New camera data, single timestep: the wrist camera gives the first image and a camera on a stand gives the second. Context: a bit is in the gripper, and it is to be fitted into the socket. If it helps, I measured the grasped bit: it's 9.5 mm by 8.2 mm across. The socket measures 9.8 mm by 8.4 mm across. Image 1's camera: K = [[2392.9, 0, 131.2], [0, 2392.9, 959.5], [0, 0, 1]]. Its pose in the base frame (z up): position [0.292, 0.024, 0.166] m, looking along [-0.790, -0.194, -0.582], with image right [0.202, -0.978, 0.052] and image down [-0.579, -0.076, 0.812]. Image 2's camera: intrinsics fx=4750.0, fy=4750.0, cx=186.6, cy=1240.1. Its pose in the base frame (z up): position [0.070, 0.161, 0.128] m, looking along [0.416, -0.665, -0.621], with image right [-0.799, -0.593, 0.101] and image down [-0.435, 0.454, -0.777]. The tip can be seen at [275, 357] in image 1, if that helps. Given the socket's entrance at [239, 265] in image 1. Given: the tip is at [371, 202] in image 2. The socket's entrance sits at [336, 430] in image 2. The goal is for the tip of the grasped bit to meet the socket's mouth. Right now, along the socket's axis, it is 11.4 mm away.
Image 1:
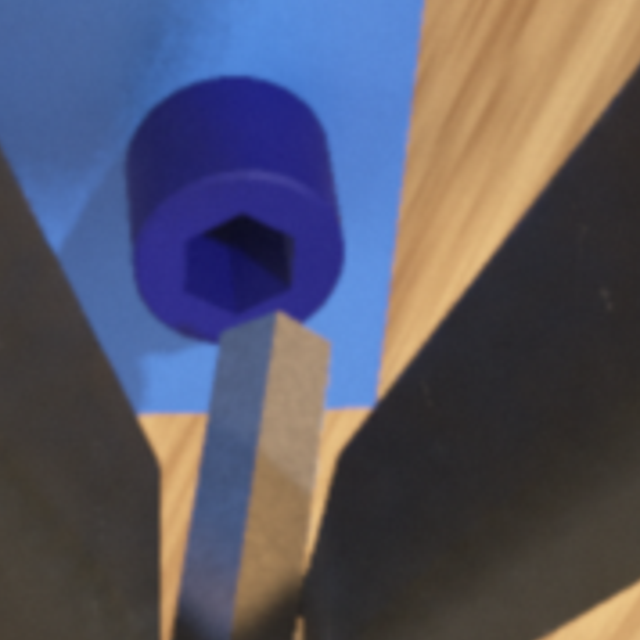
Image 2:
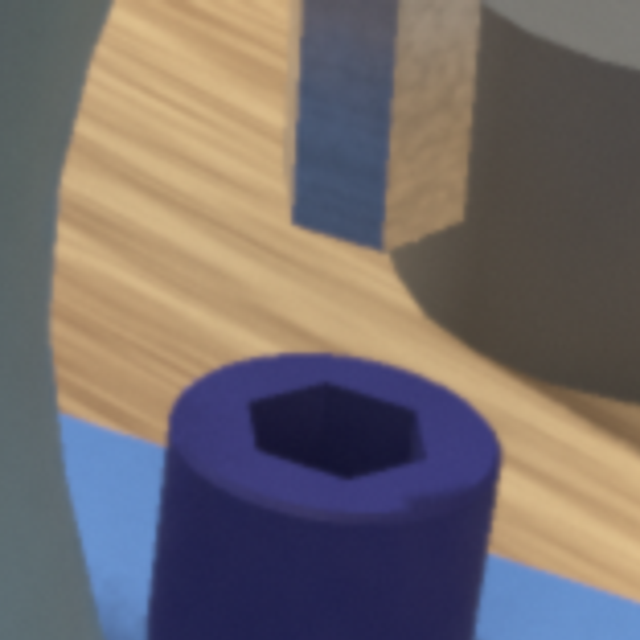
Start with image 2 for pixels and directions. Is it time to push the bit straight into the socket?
No. Swing the bit's tail end 3 degrees to the right and 10 degrees further from the camera, pivoting on its tip. Shift the bit 1.8 mm nearer to the camera. Then slide it straight in.
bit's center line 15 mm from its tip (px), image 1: [255, 497]
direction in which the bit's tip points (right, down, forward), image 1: [0.13, -0.81, 0.58]
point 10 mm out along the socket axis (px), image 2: [361, 245]
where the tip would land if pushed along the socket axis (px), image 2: [342, 413]
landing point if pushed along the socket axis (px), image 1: [262, 259]
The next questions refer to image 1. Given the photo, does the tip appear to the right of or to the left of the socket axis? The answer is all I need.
right
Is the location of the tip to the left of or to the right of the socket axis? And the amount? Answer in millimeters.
1.8 mm right
